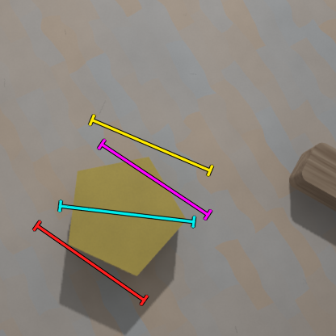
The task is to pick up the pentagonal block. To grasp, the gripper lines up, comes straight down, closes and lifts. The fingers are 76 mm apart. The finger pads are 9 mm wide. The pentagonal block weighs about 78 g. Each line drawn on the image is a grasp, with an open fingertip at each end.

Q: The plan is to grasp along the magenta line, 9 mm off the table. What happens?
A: It slips out as the fingers close.
